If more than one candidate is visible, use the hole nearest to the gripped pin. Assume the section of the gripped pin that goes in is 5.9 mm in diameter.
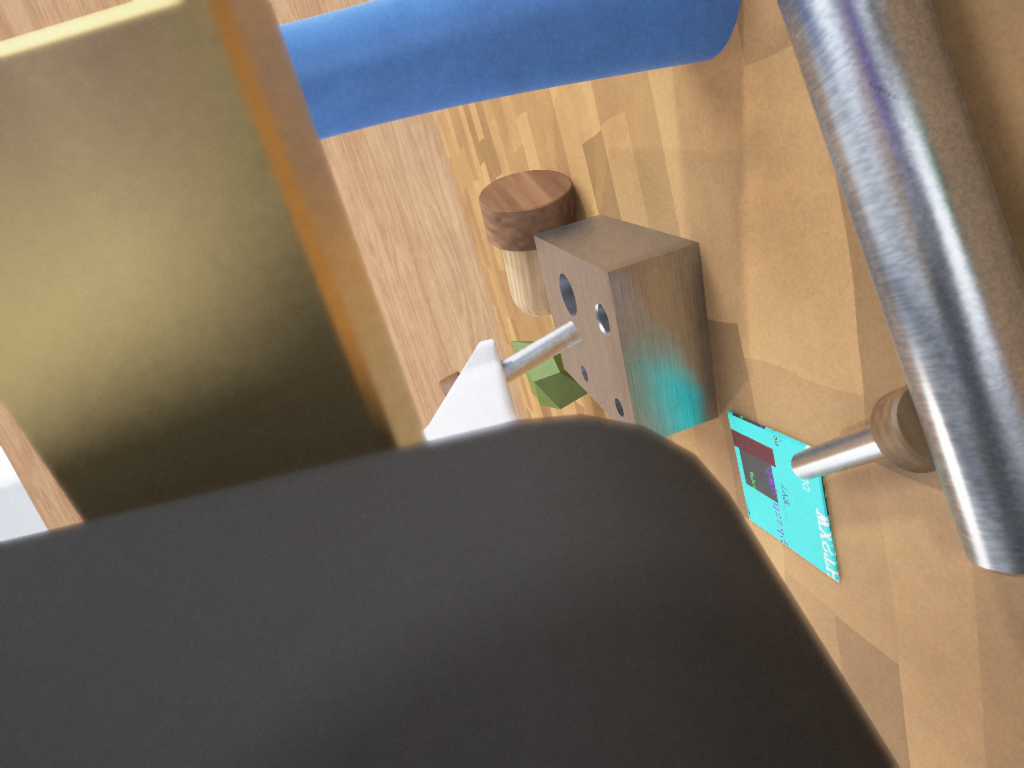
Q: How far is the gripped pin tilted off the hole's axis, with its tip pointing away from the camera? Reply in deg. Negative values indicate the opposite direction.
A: -4.5

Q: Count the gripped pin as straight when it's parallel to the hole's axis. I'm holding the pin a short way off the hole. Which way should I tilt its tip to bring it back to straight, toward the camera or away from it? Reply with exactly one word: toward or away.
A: away

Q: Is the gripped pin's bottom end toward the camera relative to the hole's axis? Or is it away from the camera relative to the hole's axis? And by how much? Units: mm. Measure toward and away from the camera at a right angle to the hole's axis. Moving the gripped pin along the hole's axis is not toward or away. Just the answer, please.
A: Toward, 1.1 mm

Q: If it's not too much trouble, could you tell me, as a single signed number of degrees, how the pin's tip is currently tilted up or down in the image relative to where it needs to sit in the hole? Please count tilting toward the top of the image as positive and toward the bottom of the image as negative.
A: +11.7°

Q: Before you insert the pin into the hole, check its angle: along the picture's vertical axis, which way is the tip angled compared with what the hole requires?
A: Up

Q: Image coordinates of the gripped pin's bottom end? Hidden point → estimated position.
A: (575, 330)

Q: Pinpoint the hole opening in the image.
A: (602, 319)

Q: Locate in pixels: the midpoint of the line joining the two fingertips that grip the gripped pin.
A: (495, 371)

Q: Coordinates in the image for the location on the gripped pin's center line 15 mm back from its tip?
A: (526, 359)

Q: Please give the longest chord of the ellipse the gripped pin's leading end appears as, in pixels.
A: 23 px

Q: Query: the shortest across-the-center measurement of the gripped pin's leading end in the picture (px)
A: 4 px

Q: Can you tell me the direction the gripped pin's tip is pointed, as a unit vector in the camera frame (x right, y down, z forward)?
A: [0.86, -0.51, 0.04]

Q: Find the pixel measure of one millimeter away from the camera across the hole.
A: 1.2

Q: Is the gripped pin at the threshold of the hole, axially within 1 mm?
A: No

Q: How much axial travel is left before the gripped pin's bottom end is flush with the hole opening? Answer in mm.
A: 8.2 mm

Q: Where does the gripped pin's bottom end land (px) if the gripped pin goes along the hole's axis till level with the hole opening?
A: (604, 320)

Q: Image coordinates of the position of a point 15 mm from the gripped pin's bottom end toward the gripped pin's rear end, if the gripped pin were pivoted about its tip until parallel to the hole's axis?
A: (521, 348)

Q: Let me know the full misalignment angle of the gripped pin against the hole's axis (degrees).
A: 12.5°

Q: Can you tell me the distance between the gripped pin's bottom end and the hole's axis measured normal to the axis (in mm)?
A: 1.2 mm
